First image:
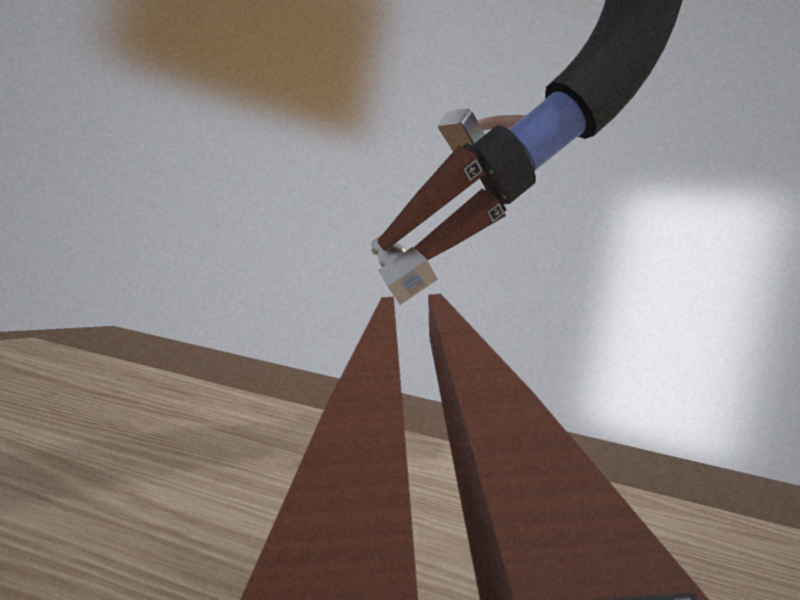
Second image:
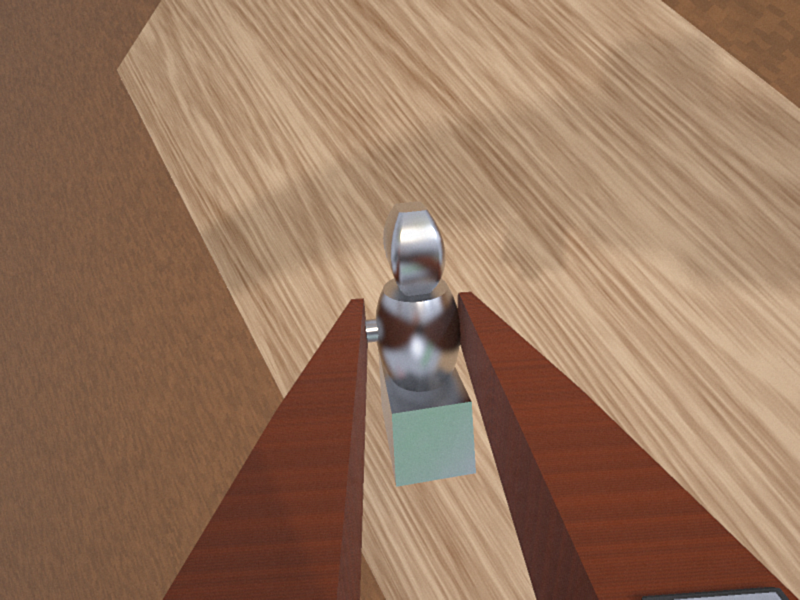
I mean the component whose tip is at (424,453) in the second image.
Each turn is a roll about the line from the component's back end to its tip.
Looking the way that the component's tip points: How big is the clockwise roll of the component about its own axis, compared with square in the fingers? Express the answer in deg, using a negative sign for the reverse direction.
-6

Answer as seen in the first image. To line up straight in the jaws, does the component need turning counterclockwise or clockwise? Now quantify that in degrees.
counterclockwise, 6°
